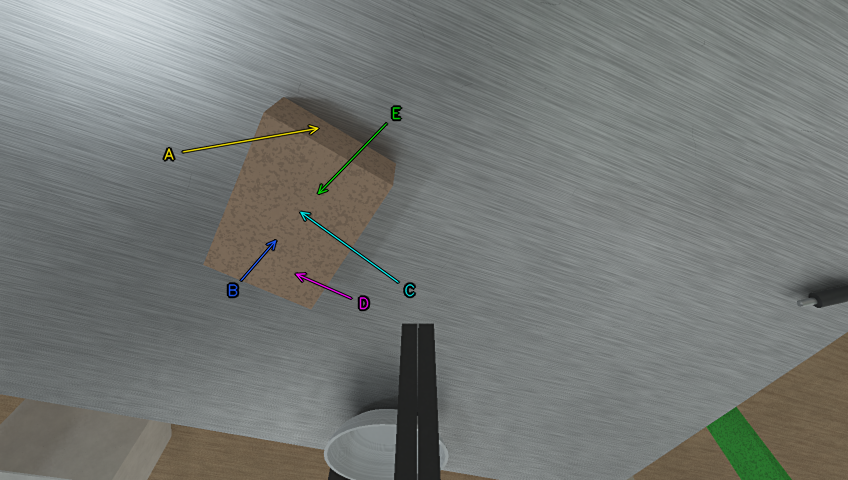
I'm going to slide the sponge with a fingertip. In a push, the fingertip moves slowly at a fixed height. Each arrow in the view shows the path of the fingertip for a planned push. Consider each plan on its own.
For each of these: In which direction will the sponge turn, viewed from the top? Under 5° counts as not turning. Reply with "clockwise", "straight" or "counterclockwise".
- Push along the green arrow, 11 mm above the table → straight
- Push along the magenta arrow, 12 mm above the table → clockwise
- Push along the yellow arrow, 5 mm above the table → clockwise
